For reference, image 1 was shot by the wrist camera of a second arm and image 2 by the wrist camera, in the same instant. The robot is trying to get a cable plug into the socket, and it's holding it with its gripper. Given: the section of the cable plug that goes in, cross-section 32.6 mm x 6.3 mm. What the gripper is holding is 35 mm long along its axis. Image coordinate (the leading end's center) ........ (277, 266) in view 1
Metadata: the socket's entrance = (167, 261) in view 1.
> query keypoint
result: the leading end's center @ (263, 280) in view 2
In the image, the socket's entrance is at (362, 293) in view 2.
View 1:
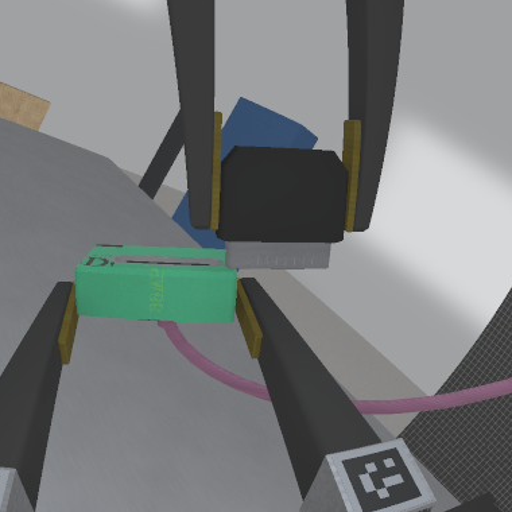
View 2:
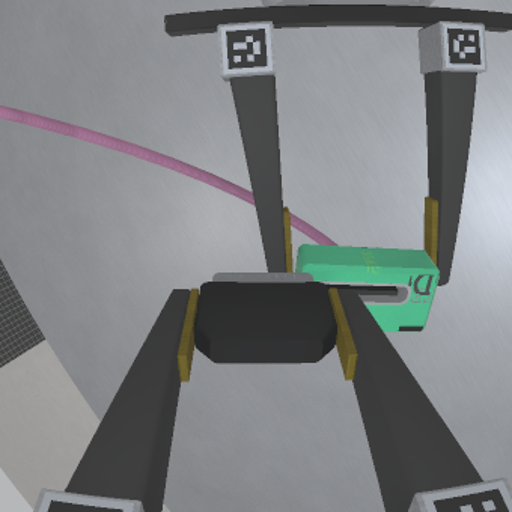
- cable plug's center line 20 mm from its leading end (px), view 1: (282, 200)
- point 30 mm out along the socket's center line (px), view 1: (169, 163)
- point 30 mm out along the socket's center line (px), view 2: (383, 349)
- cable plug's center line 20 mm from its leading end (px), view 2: (264, 317)
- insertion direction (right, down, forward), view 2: [-0.04, -0.40, 0.91]
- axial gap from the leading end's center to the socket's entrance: 0.6 mm
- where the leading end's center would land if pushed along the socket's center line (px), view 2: (263, 279)
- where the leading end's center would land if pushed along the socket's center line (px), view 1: (277, 268)
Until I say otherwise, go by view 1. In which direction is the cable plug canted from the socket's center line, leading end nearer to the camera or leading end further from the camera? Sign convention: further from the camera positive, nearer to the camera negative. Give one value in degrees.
-1.4
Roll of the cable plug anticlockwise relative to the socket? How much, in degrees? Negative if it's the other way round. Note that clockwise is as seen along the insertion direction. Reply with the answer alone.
3.3
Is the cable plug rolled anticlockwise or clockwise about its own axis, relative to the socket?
anticlockwise
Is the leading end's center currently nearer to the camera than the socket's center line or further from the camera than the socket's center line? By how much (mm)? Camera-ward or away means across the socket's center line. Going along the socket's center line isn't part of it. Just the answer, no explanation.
1.4 mm nearer
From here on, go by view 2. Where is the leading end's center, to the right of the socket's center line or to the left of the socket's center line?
left
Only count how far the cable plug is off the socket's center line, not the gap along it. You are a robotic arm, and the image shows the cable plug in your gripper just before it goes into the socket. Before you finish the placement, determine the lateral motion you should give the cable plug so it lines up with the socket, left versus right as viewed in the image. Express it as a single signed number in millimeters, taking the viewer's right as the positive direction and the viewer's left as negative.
+30.8 mm
